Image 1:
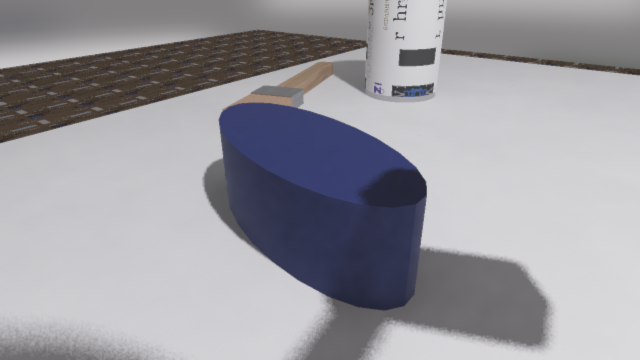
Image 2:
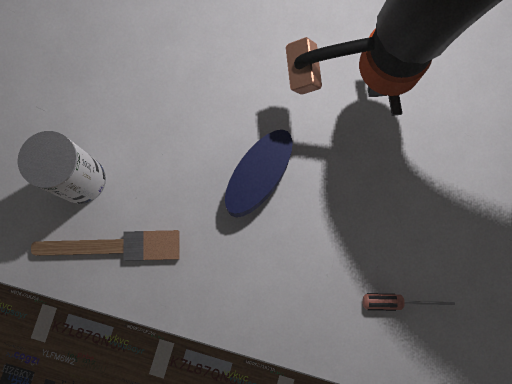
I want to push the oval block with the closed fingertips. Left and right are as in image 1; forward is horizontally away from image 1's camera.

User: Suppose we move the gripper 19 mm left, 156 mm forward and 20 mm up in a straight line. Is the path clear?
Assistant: Yes.
